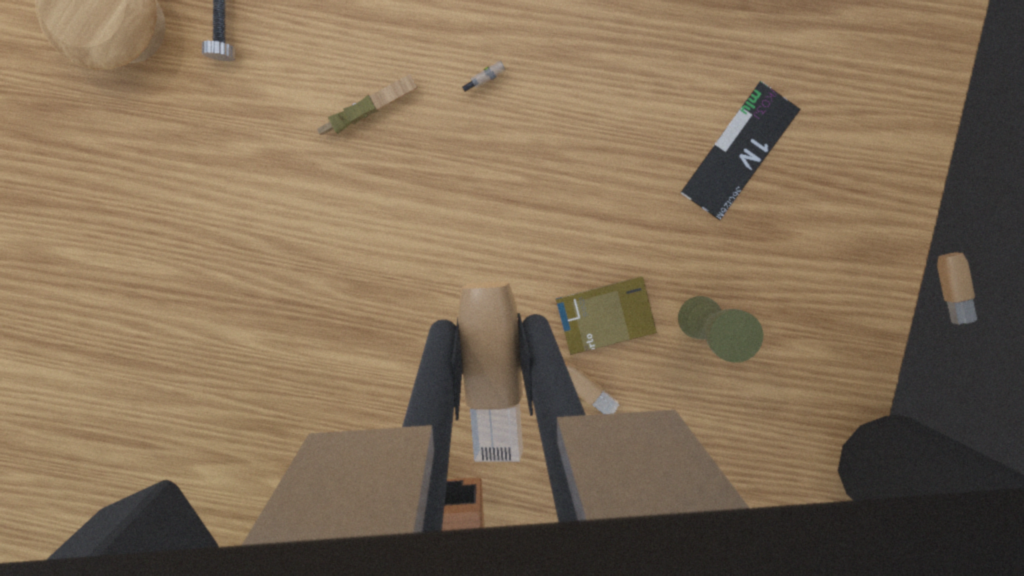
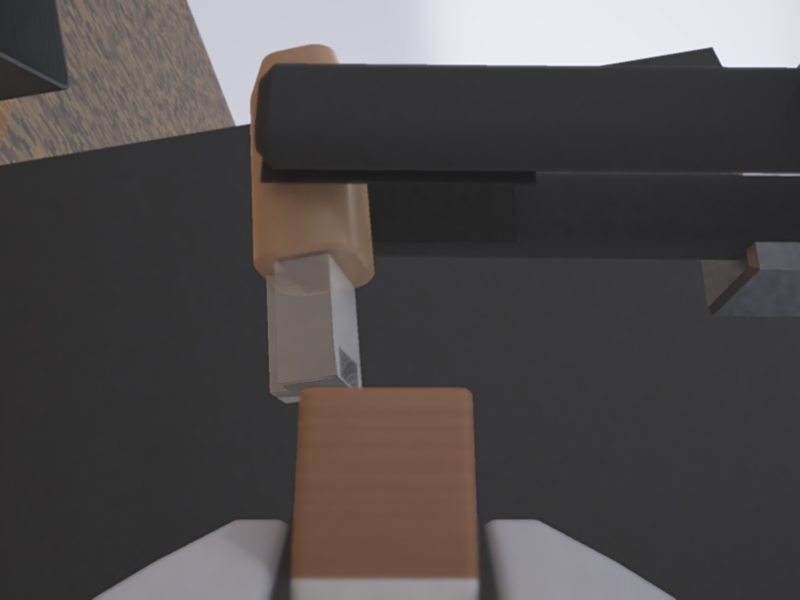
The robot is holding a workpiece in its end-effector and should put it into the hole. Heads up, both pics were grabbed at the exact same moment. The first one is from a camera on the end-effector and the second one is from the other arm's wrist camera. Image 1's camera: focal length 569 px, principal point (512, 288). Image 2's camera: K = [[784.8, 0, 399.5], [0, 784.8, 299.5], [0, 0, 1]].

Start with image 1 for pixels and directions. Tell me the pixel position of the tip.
(499, 456)
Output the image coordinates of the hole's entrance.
(449, 495)
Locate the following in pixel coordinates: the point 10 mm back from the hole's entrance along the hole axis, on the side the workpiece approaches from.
(446, 458)
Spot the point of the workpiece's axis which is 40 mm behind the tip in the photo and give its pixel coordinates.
(487, 304)
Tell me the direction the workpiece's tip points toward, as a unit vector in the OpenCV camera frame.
[0.07, 0.99, 0.14]
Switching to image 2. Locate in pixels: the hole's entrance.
(387, 409)
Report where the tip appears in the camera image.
(322, 393)
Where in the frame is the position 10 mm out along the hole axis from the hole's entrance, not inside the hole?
(387, 314)
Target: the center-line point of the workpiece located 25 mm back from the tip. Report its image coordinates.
(312, 201)
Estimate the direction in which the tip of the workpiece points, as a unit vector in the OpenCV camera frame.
[0.09, 0.93, -0.36]
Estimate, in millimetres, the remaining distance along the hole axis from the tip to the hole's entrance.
5.2 mm
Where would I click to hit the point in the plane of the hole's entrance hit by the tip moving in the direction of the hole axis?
(320, 437)
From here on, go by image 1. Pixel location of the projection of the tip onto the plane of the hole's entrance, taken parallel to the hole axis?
(500, 474)
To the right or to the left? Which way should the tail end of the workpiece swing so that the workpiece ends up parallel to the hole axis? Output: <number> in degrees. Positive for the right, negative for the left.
+1
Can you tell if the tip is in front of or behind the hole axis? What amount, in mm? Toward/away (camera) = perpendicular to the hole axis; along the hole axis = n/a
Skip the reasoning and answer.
Behind, 7.1 mm
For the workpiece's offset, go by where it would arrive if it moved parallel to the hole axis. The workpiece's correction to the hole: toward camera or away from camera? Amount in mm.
Toward camera, 7.1 mm.
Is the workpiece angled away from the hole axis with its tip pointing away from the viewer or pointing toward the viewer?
Toward
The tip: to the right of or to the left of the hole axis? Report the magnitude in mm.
Right, 13.2 mm
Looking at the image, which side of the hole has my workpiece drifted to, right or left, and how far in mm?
Right, 13.2 mm
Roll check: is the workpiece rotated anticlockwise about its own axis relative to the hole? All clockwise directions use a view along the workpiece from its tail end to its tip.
No
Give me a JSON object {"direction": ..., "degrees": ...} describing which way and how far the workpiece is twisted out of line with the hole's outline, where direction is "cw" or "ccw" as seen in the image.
{"direction": "cw", "degrees": 12}
